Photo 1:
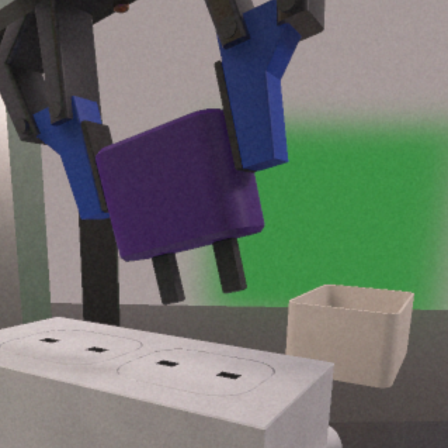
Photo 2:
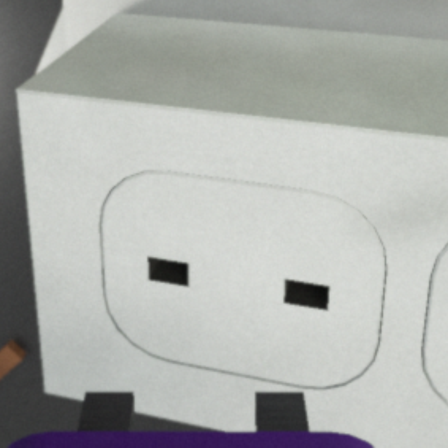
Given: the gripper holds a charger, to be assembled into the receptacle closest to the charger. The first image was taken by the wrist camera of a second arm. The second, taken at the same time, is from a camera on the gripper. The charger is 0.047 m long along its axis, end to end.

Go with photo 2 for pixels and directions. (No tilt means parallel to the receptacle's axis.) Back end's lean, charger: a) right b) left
a
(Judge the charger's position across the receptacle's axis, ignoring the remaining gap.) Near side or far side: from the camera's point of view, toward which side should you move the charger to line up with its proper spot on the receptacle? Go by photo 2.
Near side
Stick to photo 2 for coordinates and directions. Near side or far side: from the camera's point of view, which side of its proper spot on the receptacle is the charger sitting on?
Far side
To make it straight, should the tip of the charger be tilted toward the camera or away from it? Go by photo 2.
The tip should be tilted 6° toward the camera.
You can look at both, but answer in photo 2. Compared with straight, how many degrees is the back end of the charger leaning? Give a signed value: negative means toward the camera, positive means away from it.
-6°
